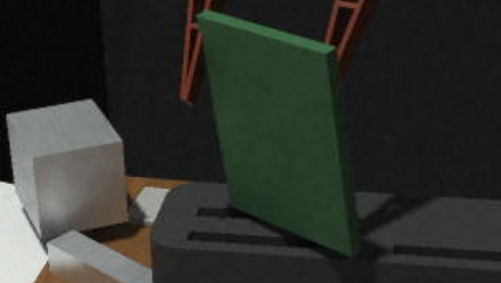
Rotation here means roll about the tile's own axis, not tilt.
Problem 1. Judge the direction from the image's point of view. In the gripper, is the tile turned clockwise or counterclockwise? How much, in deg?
Clockwise, 22°

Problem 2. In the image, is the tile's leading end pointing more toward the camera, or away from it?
Away

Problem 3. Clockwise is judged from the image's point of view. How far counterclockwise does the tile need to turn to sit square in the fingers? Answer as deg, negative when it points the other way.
22
